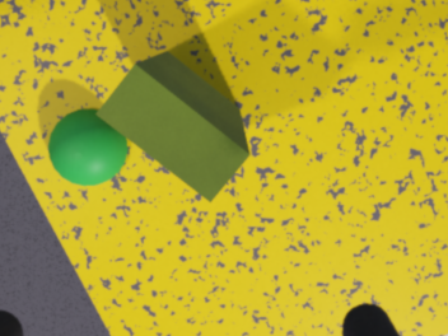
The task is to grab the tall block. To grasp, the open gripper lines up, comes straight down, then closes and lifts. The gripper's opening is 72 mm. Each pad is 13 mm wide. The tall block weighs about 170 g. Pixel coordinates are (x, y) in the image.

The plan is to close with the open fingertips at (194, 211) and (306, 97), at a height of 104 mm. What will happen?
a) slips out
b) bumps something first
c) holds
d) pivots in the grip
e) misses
a
